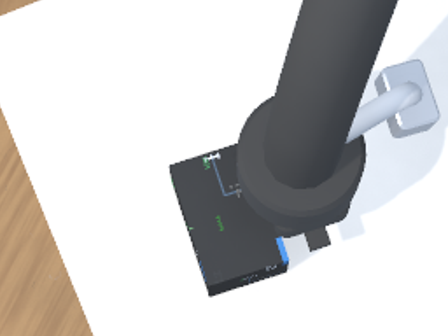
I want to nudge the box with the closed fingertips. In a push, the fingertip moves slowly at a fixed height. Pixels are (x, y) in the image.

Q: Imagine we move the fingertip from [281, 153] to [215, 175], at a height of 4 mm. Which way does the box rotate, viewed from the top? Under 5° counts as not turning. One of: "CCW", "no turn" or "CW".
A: CCW
